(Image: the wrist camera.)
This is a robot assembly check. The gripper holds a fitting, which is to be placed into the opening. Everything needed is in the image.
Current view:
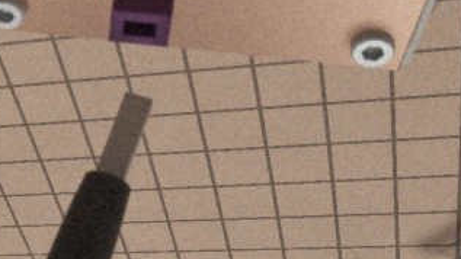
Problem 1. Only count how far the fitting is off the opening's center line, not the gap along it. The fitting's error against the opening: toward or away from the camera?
Away
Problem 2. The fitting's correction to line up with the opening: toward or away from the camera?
Toward
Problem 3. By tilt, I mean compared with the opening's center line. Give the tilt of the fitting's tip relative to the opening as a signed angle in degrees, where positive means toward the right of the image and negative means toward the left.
+12.2°
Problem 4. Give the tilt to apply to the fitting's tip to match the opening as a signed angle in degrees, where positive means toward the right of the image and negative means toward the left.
-12.2°
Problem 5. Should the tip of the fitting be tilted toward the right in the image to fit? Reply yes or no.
no
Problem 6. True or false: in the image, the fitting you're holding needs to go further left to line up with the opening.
True
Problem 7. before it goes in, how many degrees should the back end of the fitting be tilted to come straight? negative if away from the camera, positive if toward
+15.4°
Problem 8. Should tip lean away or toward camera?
away
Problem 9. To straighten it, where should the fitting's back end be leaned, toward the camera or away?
It should be leaned toward the camera.
